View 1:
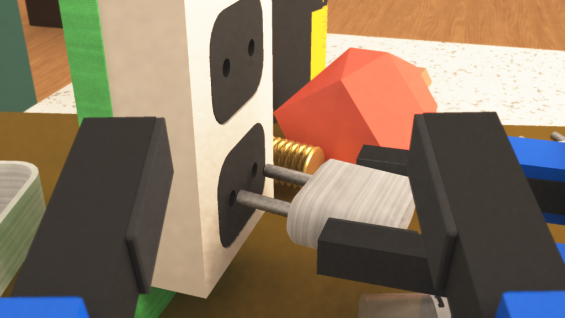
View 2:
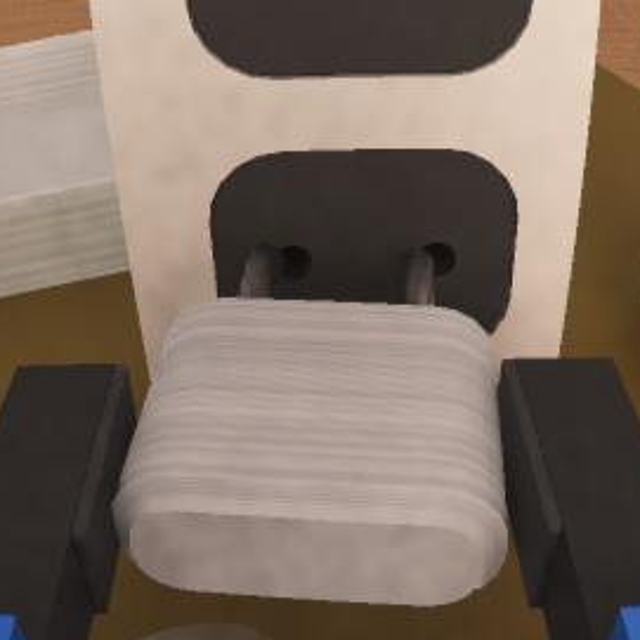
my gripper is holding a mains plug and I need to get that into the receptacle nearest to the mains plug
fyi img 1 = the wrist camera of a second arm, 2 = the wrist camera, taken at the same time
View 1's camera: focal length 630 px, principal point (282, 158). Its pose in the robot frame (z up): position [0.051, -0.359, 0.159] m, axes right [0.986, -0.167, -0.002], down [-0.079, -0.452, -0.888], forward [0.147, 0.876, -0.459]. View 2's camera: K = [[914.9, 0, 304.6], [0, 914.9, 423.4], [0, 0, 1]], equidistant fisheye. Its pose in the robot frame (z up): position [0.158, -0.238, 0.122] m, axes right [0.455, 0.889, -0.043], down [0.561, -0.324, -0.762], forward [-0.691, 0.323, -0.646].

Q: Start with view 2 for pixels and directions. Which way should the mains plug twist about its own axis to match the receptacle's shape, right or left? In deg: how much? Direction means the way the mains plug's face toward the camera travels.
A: 1.4° left
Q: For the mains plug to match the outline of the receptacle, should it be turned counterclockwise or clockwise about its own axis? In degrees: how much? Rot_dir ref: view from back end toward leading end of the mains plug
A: 1.4° counterclockwise
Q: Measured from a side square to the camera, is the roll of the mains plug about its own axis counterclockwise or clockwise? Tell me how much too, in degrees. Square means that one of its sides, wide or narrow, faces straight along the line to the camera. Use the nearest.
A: 5.5° counterclockwise
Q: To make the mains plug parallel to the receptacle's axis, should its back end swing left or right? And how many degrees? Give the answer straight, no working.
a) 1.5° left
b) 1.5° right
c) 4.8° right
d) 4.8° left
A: c
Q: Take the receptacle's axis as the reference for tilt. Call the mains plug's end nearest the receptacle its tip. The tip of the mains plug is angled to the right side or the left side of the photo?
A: It is angled to the right side.
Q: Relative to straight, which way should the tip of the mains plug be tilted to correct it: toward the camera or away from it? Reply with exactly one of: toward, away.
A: away
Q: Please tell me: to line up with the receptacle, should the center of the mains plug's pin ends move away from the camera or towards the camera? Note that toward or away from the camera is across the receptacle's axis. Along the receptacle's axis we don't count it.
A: Away
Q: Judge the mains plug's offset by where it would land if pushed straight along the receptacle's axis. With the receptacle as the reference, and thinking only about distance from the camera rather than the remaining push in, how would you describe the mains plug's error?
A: Closer to the camera than the target
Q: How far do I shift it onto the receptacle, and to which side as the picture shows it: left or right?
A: 3.0 mm to the right
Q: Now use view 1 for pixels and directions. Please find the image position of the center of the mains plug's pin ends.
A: (252, 182)
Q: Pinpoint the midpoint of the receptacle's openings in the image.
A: (243, 183)
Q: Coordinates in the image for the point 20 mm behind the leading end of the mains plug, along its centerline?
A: (312, 198)
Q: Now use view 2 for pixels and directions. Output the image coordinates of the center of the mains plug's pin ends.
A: (341, 258)
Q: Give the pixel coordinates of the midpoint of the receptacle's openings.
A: (364, 261)
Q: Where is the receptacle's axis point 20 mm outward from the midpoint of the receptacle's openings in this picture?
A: (371, 349)
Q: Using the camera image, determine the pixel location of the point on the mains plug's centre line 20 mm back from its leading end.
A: (329, 357)
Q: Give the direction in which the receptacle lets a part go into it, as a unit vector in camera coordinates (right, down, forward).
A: [0.02, -0.65, 0.76]
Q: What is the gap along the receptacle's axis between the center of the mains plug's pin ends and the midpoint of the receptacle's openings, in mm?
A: 4.0
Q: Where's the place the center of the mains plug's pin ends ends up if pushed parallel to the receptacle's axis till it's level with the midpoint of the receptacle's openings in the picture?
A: (340, 242)
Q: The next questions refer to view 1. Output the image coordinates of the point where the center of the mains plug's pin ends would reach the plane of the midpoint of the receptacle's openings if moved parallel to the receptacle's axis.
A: (239, 180)
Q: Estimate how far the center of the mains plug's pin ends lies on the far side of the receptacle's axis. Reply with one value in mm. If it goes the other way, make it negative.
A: -4.2
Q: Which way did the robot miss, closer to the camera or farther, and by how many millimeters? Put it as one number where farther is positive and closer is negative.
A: -4.2 mm
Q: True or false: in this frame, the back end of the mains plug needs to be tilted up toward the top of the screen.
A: True
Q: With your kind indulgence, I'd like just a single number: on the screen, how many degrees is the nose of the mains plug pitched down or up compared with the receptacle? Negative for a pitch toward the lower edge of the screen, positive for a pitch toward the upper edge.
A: +5.0°
